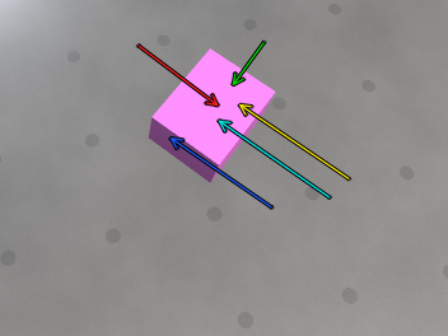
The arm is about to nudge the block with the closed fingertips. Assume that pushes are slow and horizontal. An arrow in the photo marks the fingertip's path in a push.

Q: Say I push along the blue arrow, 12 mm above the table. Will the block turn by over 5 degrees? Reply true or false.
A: true
